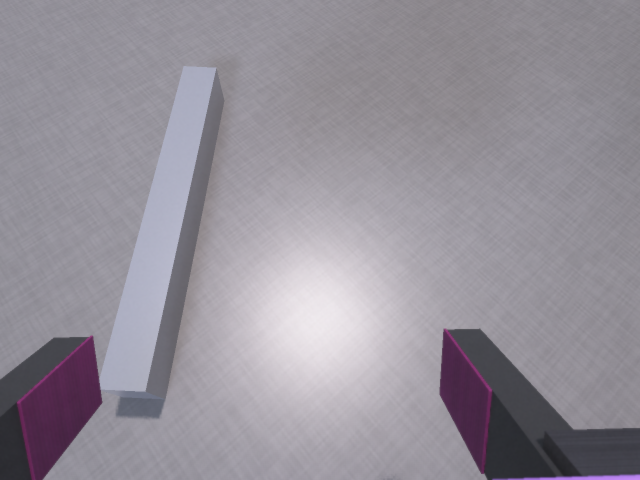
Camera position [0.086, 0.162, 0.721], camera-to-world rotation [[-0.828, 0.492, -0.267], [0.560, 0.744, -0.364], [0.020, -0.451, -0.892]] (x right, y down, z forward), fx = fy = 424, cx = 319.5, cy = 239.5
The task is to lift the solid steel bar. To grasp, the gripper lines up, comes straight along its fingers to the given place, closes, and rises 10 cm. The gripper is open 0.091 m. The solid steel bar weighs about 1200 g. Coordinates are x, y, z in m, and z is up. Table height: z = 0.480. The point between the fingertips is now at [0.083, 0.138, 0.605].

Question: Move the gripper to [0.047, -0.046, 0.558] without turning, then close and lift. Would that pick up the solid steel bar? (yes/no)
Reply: no
